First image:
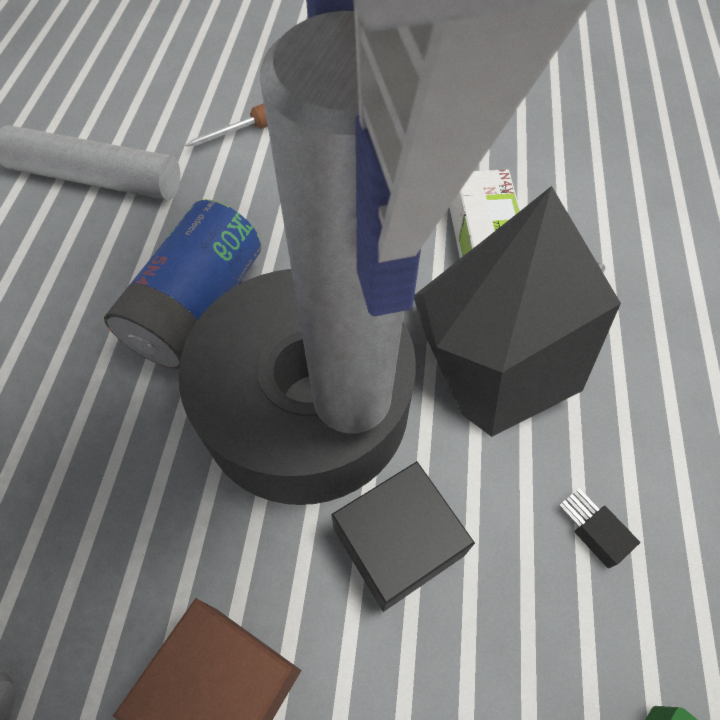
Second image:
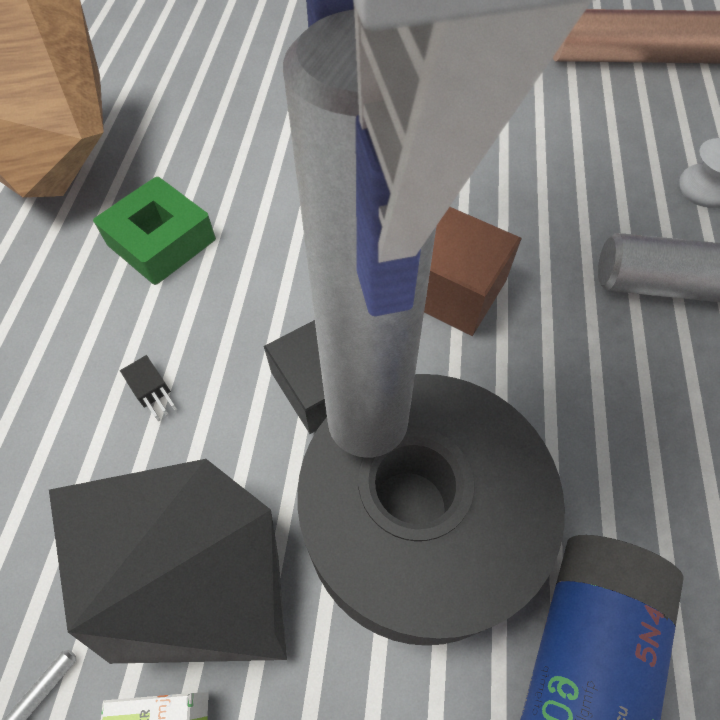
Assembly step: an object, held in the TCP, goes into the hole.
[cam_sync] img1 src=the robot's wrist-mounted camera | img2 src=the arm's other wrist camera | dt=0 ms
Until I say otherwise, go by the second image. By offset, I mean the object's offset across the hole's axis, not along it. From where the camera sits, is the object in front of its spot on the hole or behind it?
behind
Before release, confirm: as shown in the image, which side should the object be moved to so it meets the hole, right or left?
Right
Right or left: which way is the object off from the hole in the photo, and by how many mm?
Left, 17 mm
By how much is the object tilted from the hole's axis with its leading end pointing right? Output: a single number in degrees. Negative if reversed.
0.9
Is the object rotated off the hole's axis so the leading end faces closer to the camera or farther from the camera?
closer
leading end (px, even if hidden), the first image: [352, 398]
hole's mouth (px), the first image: [309, 366]
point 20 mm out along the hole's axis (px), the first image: [304, 334]
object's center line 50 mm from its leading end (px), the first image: [351, 313]
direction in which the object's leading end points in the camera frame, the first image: [-0.01, 0.45, 0.89]
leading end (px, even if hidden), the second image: [367, 422]
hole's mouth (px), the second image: [416, 481]
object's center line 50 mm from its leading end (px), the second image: [368, 326]
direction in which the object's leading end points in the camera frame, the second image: [0.01, 0.53, 0.85]
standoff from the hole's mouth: 8 mm
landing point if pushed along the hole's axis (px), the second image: [367, 432]
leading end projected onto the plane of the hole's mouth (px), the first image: [352, 409]
